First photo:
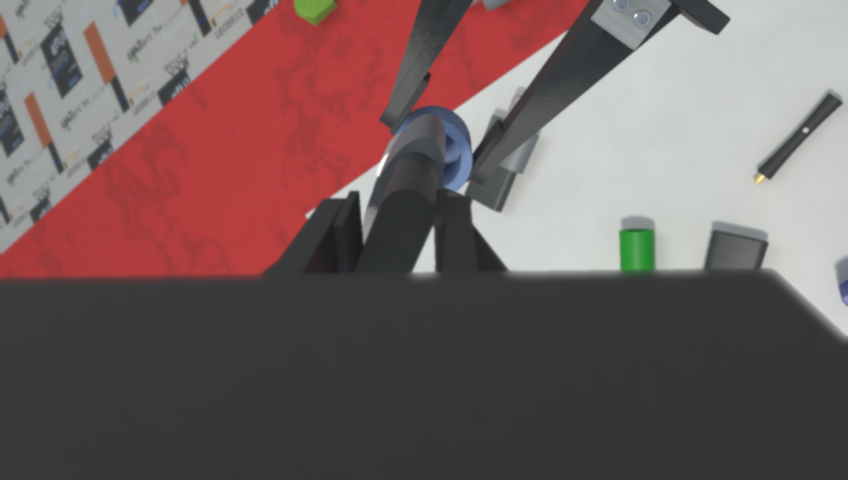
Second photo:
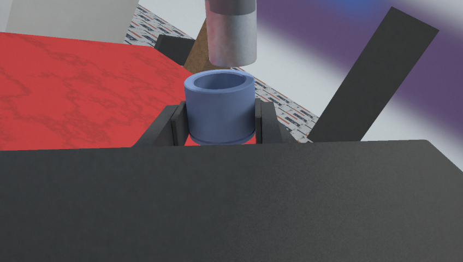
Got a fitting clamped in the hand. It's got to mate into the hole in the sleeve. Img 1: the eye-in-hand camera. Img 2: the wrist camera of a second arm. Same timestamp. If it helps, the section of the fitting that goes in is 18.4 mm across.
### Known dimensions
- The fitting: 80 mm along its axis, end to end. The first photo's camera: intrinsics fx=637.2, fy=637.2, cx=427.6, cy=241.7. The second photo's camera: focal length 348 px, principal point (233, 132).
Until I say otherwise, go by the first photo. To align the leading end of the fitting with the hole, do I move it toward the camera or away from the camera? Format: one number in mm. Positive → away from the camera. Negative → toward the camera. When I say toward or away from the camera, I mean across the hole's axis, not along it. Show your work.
The first photo: tip at (414, 157), hole at (430, 160)
The second photo: tip at (233, 60), hole at (219, 79)
Let g be the gap along the axis, d the offset away from the first photo's camera, and s the offset to the right in the first photo
s ≈ -5.5 mm
In the first photo it looks -0.3 mm out along the axis: 0.27 g + 0.96 d + 0.05 s = -0.3
In the second photo it looks 7.0 mm out along the axis: 0.95 g + 0.31 d - 0.09 s = 7.0
Solving: g = 7.5 mm, d = -2.1 mm
=> +2.1
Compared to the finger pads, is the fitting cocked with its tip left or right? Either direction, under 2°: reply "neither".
neither
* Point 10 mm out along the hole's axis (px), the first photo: (429, 169)
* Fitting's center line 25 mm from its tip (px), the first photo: (408, 180)
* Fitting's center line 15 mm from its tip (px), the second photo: (231, 20)
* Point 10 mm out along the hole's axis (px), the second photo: (217, 54)
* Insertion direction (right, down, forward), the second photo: [0.04, 0.89, 0.46]
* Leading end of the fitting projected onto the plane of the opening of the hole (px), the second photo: (233, 79)
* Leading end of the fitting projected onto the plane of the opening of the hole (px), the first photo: (415, 151)
